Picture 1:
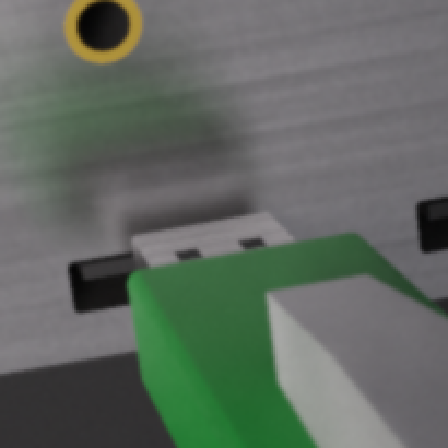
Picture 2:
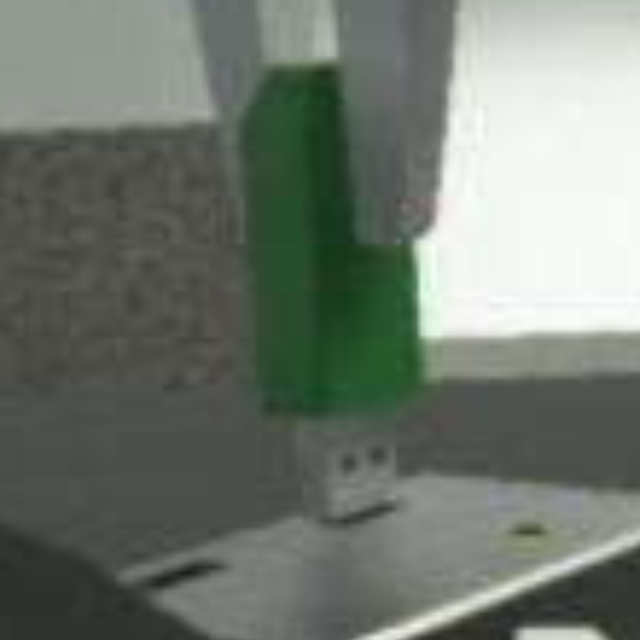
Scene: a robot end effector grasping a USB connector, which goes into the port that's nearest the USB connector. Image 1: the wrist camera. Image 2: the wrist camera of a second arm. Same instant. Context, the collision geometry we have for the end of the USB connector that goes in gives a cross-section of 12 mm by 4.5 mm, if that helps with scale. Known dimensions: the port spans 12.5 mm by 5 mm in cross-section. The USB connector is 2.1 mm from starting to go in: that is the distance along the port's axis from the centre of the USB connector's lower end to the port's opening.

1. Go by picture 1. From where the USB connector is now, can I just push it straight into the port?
Not yet. Move the USB connector 4.7 mm to the left and 3.7 mm toward the bottom of the picture. Then push it straight in.
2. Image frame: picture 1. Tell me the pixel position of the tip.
(202, 246)
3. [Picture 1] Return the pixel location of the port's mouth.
(140, 276)
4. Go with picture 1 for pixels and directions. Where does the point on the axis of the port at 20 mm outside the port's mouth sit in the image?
(209, 392)
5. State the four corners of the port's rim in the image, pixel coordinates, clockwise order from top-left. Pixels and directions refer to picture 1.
(66, 262), (207, 238), (214, 290), (74, 314)
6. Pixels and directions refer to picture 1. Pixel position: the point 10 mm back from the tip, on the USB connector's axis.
(241, 297)
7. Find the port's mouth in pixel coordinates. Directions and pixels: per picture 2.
(362, 514)
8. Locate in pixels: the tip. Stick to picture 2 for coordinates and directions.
(350, 508)
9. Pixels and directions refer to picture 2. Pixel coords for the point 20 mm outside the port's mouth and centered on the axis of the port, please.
(349, 341)
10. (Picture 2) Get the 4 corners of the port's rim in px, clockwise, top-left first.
(310, 523), (378, 501), (412, 504), (344, 527)
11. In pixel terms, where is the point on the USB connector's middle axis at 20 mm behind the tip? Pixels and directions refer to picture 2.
(338, 331)
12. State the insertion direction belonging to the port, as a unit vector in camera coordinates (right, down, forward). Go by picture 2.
[0.05, 0.96, 0.27]
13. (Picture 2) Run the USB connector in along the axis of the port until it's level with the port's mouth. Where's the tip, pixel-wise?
(352, 526)
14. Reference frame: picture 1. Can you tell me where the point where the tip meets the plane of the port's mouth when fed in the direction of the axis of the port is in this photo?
(195, 237)
